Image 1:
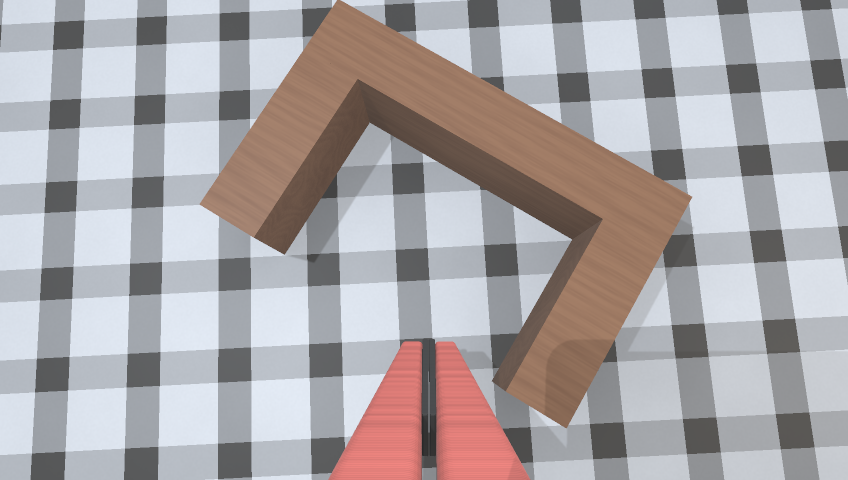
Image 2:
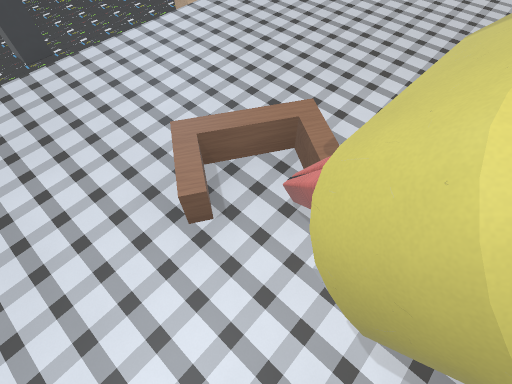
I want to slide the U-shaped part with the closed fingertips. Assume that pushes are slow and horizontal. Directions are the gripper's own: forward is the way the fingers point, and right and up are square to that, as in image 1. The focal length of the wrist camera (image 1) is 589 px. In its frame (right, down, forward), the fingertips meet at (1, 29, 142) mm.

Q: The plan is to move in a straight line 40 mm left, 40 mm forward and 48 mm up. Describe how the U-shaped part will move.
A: It slides, and turns clockwise by about 15° (seen from above).

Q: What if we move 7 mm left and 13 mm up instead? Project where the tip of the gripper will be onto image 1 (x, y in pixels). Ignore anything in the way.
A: (397, 316)
